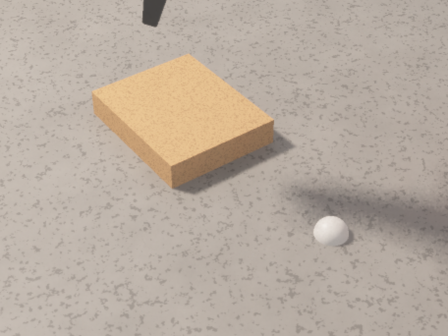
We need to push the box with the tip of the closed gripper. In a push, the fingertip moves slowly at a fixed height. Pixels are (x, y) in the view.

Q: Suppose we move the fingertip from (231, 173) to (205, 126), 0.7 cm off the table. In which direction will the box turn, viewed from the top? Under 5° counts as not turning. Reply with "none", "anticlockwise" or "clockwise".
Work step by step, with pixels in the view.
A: In the view, it goes mostly up.
The center of mass is at (180, 116). Projected to the push's height, it's at (181, 122).
The push's line passes right of the center of mass.
Pushing up, right of the center of mass, turns it counterclockwise.
Answer: anticlockwise
